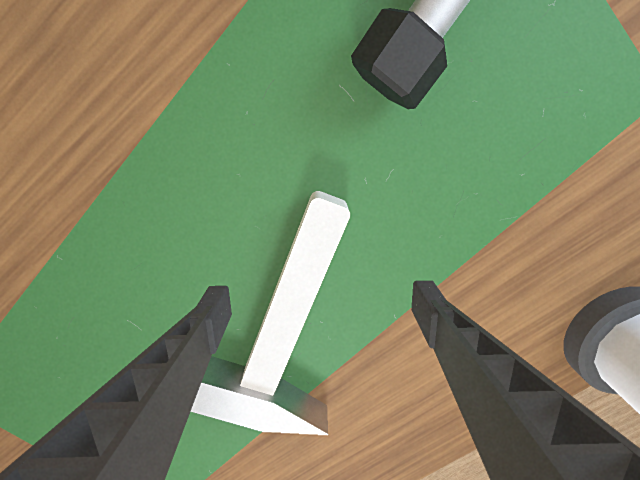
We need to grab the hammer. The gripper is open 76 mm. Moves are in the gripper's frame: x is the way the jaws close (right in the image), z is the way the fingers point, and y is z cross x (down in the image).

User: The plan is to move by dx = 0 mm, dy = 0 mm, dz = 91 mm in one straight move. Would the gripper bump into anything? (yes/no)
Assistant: no

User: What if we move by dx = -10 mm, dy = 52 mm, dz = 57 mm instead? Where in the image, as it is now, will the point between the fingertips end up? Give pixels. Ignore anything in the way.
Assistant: (305, 327)

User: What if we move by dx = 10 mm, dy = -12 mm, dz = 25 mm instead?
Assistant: (340, 250)

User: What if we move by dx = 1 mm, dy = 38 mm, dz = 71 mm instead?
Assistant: (322, 295)

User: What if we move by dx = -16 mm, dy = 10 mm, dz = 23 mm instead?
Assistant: (288, 293)
